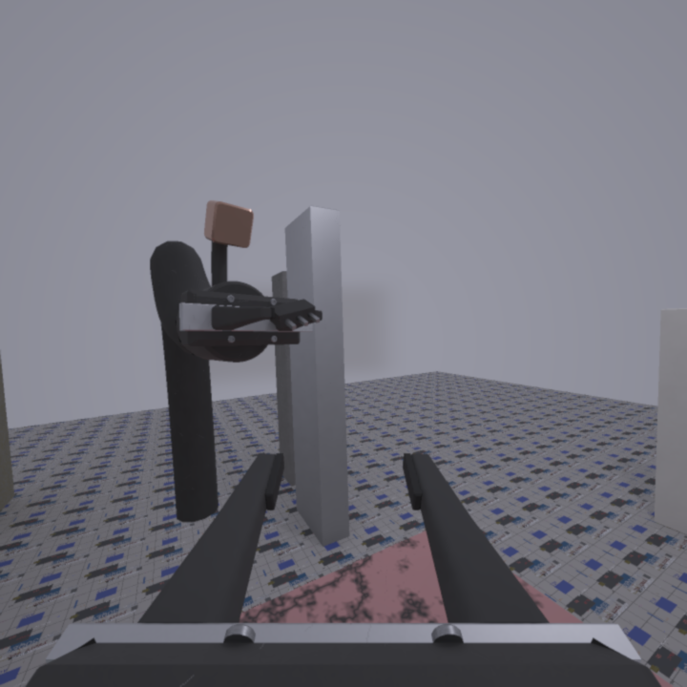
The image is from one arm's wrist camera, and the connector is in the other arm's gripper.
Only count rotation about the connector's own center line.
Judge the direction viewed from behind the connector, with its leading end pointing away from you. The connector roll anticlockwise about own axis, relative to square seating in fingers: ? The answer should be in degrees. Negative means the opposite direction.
-17
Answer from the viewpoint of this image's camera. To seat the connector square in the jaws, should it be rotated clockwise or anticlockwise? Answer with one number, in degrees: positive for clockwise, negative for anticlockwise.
17
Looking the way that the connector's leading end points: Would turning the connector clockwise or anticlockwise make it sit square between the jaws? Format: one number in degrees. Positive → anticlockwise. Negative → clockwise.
17
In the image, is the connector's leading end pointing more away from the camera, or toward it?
toward
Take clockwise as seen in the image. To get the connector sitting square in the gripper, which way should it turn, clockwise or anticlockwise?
clockwise
